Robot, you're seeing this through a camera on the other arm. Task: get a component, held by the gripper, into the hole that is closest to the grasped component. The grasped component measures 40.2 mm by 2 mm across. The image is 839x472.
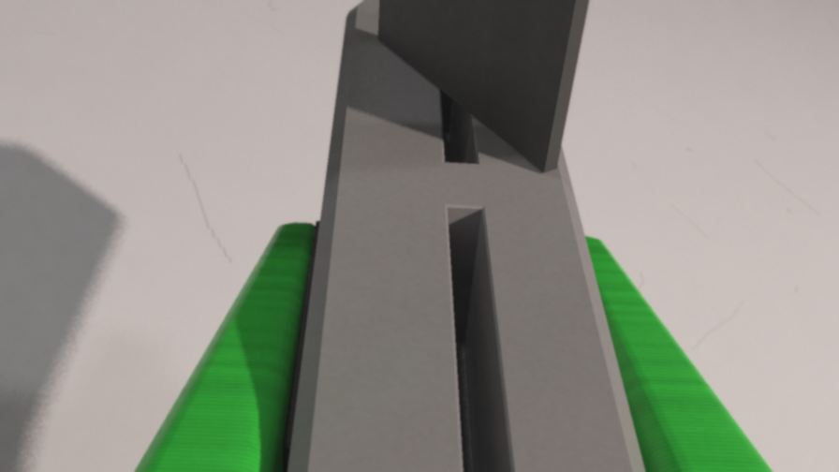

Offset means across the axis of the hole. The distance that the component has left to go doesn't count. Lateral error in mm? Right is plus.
0.8 mm
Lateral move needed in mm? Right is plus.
-0.8 mm
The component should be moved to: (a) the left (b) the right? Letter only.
a
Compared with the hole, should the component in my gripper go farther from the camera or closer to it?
It should go farther from the camera.
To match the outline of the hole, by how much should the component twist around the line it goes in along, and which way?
Clockwise, 32°.
